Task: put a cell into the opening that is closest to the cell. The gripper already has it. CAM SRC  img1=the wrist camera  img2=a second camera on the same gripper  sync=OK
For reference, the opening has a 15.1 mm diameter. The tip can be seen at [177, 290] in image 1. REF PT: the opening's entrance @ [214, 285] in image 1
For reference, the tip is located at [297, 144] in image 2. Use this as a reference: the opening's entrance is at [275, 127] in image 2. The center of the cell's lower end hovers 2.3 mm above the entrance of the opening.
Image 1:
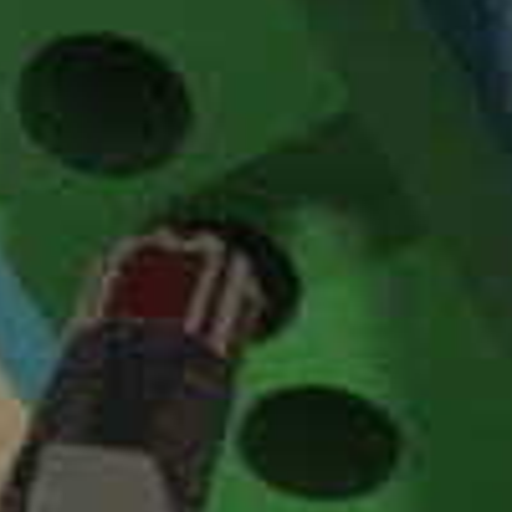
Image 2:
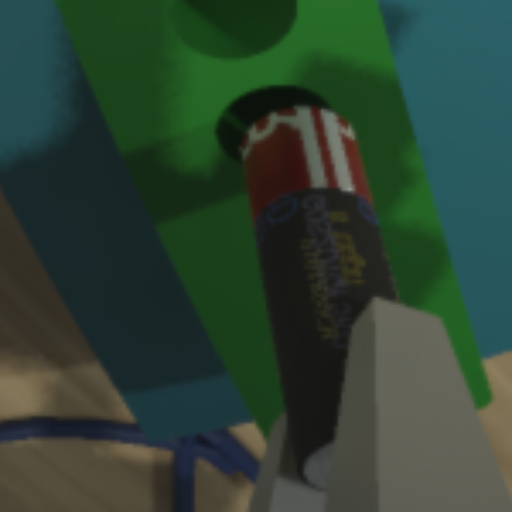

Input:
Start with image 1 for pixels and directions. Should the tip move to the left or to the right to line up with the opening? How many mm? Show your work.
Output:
Tip at [177, 290], opening at [214, 285]
Gap along the axis ≈ 2.3 mm
Pushed straight in, it lands at [183, 275]
Its miss has a component of 32.7 px to the left
Scale that way ≈ 11.59 px/mm
Offset = 32.7 / 11.59 = 2.8 mm
=> 2.8 mm right
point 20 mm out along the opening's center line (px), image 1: [163, 423]
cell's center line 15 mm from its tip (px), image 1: [143, 389]
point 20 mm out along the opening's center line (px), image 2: [304, 236]
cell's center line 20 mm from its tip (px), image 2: [322, 257]
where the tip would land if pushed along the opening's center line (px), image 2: [294, 133]
